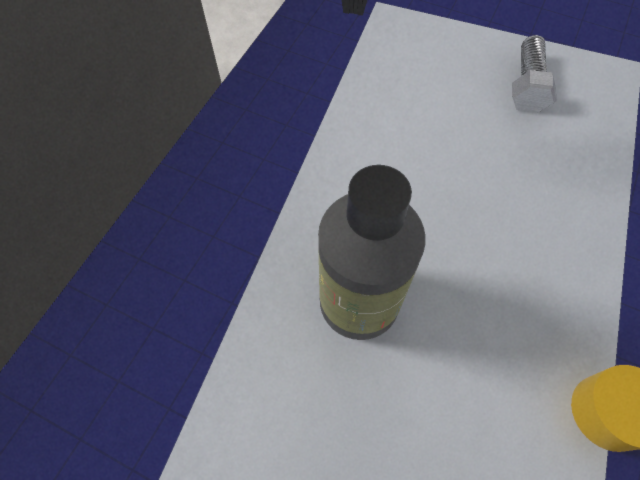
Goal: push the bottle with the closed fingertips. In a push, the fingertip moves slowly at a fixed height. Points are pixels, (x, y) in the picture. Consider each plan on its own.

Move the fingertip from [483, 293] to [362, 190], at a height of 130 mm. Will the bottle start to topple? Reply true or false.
true

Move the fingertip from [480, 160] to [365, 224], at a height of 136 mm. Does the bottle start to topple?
Yes

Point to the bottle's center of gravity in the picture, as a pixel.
[365, 266]
